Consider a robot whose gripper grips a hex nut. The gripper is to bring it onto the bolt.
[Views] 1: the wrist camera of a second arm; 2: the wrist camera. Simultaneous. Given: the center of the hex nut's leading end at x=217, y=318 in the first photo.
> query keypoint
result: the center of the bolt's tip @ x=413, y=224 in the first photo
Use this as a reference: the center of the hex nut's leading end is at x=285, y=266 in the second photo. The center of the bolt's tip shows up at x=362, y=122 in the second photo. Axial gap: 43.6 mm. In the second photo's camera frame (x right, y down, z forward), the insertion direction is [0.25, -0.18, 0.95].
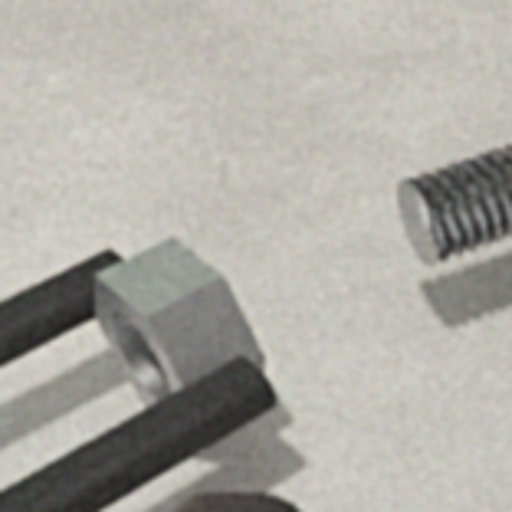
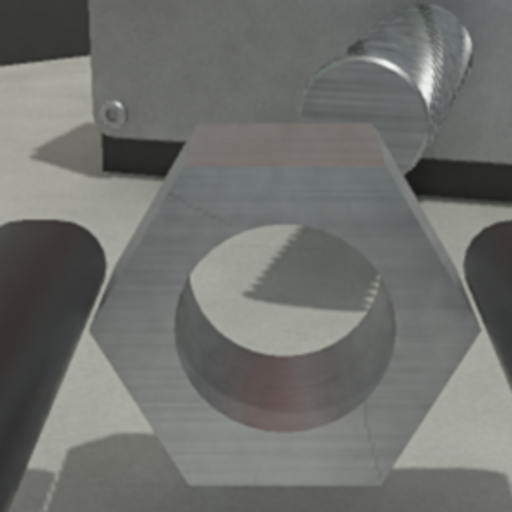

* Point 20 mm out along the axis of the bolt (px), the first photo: x=323, y=255
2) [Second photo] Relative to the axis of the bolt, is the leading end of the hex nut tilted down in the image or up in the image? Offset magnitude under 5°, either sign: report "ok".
ok
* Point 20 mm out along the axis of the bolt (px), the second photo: x=332, y=157
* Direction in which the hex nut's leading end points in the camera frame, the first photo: [0.72, -0.47, 0.52]
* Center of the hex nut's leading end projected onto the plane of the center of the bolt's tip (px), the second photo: x=361, y=164
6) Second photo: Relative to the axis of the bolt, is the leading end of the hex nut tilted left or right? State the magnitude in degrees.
Left, 15°
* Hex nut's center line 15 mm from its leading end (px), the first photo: x=150, y=354
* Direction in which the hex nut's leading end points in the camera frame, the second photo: [0.00, -0.20, 0.98]
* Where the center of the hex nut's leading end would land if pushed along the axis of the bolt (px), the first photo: x=417, y=248
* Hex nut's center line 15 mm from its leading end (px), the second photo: x=285, y=321
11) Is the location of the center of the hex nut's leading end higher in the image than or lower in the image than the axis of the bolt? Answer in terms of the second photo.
Lower
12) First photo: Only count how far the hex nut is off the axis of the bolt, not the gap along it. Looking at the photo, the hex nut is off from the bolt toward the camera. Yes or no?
No
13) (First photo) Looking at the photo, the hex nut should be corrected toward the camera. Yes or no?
Yes
